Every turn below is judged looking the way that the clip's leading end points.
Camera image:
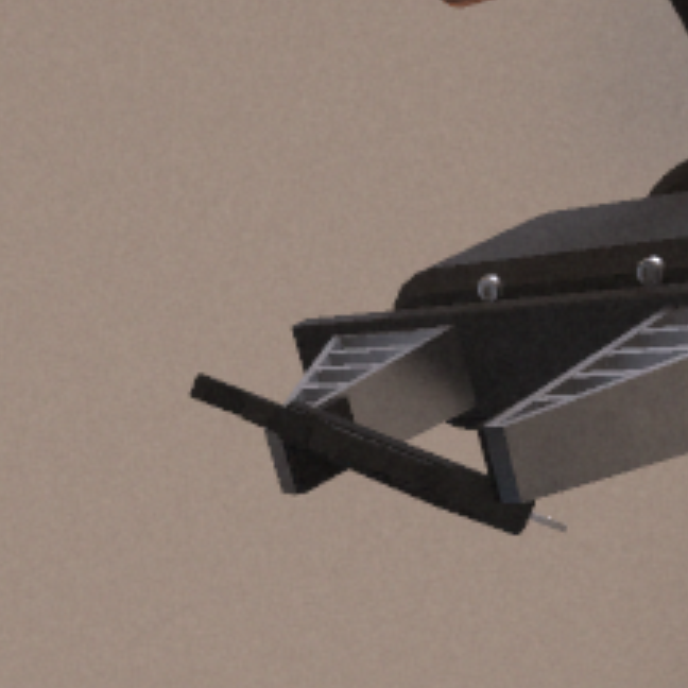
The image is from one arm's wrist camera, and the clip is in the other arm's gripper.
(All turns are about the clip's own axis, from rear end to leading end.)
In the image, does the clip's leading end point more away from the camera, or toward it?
Toward

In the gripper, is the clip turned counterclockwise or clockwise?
Counterclockwise

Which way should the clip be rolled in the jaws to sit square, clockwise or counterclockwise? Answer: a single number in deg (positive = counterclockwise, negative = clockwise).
-15
